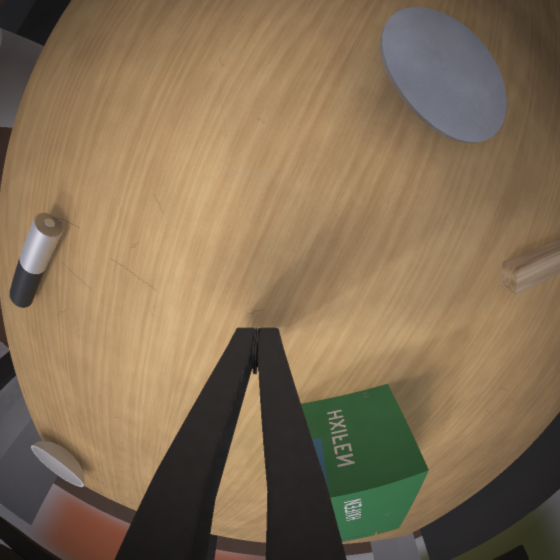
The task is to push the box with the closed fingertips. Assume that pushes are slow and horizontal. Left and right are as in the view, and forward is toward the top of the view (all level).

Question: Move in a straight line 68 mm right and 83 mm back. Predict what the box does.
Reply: It slides, and turns clockwise by about 15° (seen from above).
